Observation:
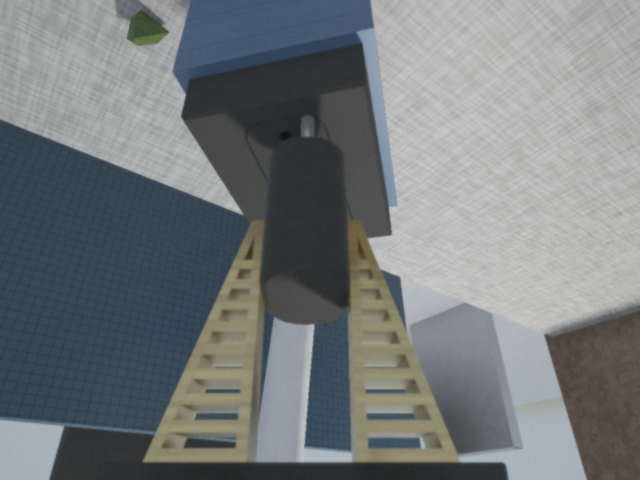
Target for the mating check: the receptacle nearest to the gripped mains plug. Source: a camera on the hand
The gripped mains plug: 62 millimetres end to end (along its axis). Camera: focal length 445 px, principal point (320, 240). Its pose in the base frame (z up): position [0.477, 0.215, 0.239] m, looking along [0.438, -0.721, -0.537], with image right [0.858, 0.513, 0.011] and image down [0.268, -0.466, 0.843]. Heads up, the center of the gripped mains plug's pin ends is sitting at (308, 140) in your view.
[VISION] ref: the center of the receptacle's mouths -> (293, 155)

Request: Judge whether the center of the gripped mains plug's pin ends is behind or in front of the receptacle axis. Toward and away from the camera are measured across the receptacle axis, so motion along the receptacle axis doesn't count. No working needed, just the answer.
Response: In front
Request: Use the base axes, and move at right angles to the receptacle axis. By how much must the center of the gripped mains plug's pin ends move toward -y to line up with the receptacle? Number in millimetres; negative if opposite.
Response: 9
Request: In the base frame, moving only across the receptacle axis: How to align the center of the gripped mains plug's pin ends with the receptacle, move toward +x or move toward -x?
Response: -x
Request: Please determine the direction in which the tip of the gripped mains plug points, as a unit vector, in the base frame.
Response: [0.02, -0.01, -1.00]
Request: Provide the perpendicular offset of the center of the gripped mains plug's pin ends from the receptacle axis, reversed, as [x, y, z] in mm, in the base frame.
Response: [-0.8, -9.5, 0.0]
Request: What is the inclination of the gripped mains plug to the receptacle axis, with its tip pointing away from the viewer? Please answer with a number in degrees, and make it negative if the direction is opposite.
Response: 1
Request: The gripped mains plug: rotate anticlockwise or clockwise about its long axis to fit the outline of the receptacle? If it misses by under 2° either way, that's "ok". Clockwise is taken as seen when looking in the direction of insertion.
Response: Anticlockwise
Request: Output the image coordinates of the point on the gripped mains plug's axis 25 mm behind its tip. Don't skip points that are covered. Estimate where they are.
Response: (307, 195)
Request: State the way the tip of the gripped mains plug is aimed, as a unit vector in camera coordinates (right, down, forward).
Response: [0.00, -0.83, 0.56]
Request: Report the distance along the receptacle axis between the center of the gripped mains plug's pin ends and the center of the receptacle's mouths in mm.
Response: 0 mm
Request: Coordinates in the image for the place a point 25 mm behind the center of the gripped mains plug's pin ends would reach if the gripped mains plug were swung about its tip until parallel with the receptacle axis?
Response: (308, 196)
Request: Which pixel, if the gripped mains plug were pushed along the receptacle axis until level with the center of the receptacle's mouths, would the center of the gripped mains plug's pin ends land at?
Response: (308, 139)
